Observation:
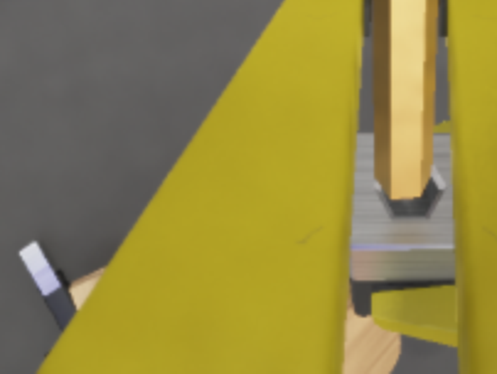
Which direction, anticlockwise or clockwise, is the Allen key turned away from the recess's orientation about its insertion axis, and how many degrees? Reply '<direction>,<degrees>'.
anticlockwise,6
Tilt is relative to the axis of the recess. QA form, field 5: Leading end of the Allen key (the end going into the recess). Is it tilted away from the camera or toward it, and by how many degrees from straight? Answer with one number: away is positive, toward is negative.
-7°
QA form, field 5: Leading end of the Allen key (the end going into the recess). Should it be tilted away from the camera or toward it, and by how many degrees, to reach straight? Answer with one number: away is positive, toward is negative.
7°
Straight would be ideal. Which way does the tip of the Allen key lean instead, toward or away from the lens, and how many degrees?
Toward the lens, 7°
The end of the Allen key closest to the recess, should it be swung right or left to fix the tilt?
It should be swung right.
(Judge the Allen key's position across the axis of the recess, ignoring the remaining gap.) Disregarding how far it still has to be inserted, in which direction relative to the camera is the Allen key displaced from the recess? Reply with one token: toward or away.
toward
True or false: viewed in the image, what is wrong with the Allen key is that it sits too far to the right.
False
